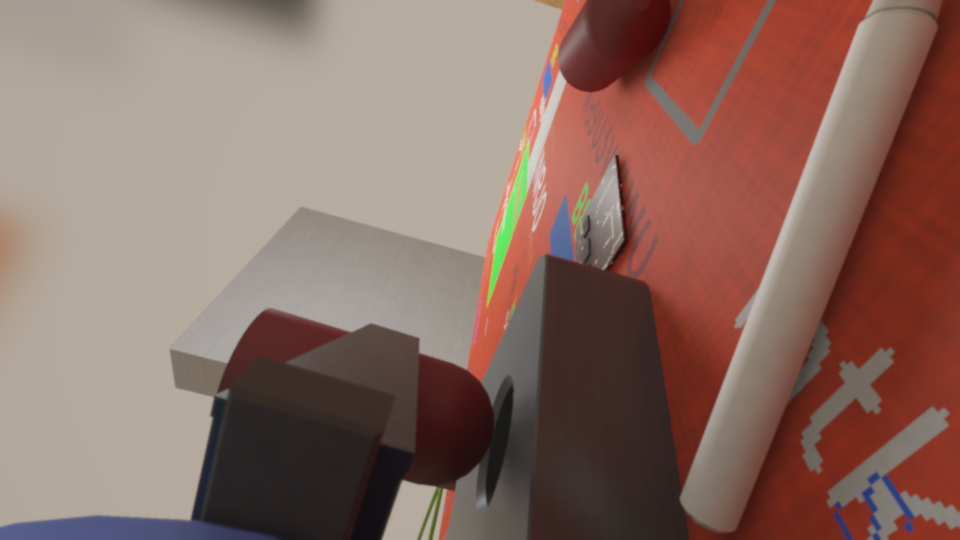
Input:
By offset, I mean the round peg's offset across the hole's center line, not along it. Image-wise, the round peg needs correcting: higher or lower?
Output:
Lower

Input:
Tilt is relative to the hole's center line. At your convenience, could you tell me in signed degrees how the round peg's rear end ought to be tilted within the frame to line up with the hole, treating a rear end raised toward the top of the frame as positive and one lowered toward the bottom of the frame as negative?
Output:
-2°
